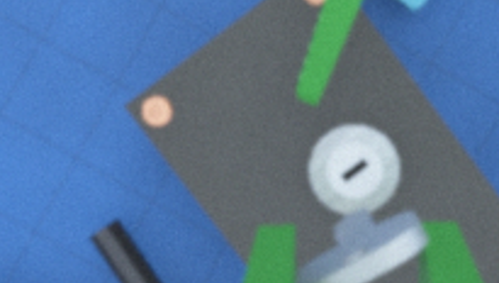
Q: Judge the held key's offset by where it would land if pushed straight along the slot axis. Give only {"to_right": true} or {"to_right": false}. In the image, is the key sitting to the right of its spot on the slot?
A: {"to_right": false}

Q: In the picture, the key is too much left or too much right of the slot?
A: Too much left

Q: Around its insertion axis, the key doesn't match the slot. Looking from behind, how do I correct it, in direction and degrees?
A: Counter-clockwise by 8°

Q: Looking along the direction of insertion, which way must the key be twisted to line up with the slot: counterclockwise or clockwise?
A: counterclockwise

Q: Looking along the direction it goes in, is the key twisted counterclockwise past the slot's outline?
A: No.

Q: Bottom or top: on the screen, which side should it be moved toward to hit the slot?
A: top

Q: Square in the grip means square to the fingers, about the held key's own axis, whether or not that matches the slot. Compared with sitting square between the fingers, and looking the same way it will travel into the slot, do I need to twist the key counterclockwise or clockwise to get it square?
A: clockwise

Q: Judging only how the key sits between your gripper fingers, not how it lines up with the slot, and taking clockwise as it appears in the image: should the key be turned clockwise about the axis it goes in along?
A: Yes
